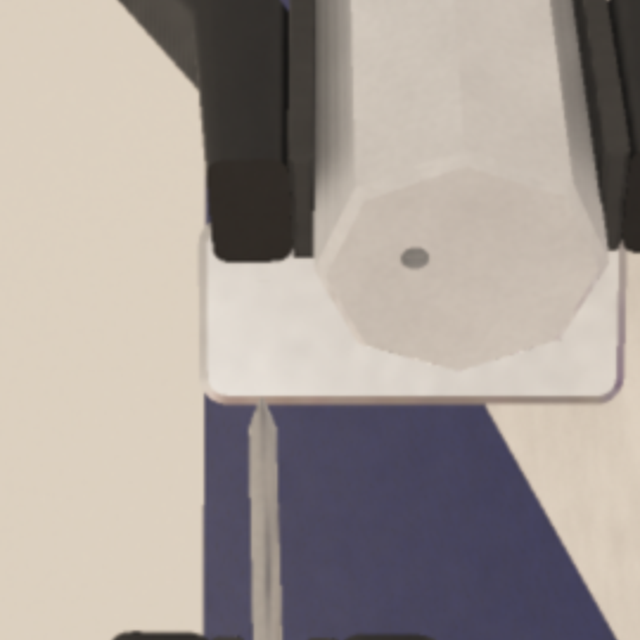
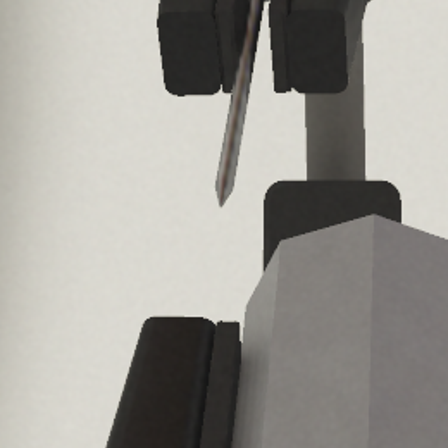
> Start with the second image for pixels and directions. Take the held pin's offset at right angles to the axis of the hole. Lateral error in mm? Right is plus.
-12.5 mm
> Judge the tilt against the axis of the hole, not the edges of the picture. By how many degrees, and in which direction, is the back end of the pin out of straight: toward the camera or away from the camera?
3°, toward the camera
